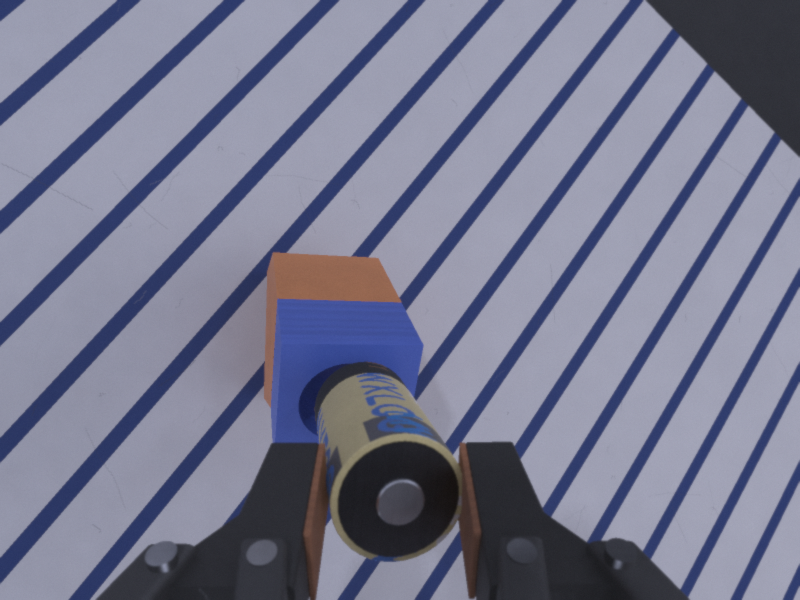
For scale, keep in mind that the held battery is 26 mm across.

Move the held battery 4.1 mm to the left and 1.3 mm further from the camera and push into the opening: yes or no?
No. Swing the held battery's back end 17° further from the camera, pivoting on its leading end. Then make that move, and slide it straight in.
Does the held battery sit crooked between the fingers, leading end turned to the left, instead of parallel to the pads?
Yes
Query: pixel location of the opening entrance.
(346, 403)
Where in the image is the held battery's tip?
(362, 407)
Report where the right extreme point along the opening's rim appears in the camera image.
(391, 390)
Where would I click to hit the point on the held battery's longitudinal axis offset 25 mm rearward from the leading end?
(377, 445)
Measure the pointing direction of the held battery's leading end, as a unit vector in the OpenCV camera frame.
[-0.20, -0.17, 0.97]
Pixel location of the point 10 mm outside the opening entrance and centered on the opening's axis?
(351, 425)
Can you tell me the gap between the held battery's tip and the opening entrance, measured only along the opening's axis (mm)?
5.4
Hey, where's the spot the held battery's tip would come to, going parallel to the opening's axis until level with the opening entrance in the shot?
(359, 395)
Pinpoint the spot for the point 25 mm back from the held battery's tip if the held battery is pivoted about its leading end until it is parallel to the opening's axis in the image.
(380, 471)
